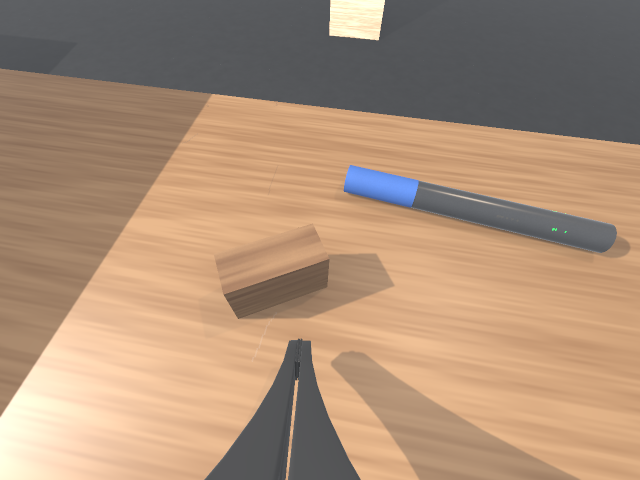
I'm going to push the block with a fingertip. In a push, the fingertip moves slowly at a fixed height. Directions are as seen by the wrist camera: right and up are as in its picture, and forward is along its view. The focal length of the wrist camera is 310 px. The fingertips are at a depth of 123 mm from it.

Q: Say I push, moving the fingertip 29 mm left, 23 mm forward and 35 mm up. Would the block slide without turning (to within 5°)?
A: No
